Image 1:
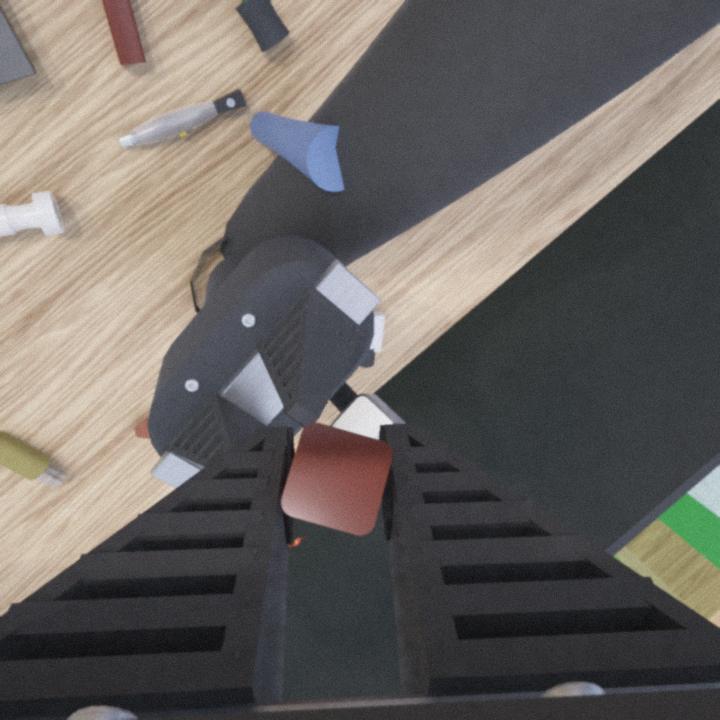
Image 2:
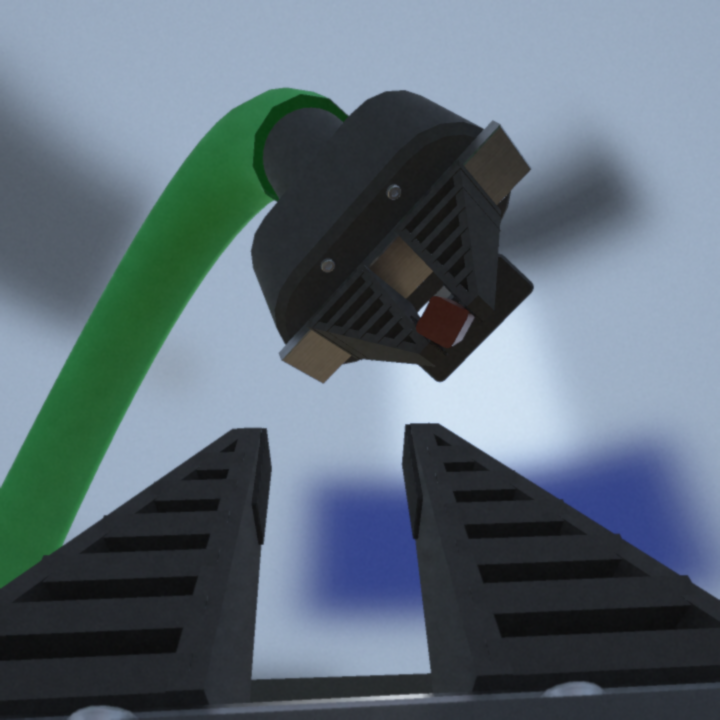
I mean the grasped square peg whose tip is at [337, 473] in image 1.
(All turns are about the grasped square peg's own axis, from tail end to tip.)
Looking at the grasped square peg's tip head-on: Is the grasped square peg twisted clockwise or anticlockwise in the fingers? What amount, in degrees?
17.1° anticlockwise
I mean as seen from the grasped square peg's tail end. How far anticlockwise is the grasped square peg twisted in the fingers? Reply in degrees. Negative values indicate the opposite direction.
-17.1
